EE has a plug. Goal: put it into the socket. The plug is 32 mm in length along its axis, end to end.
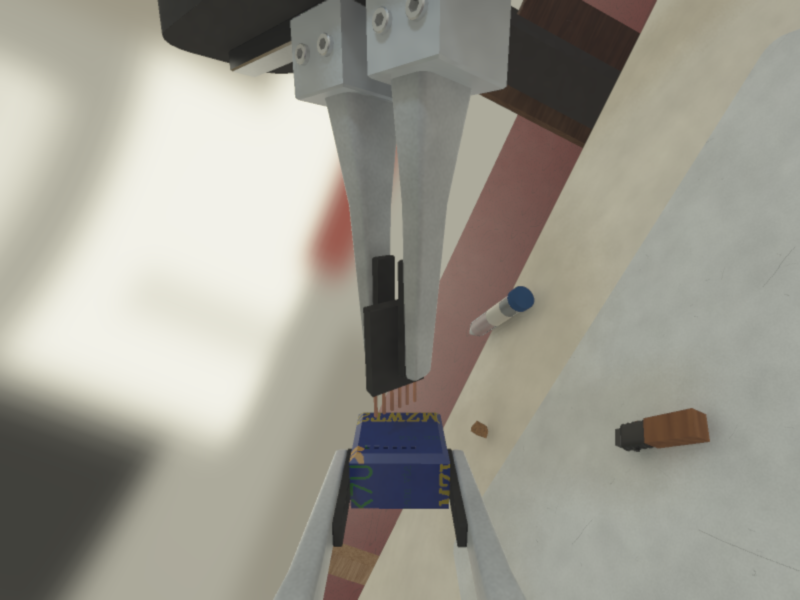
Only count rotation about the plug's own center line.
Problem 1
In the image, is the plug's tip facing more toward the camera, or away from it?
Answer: away
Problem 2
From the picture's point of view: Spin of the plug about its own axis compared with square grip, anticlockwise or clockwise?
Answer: clockwise
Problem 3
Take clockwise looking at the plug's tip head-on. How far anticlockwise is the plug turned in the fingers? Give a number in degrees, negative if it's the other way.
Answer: +17.1
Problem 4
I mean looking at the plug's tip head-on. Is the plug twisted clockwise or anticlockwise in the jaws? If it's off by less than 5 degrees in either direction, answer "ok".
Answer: anticlockwise
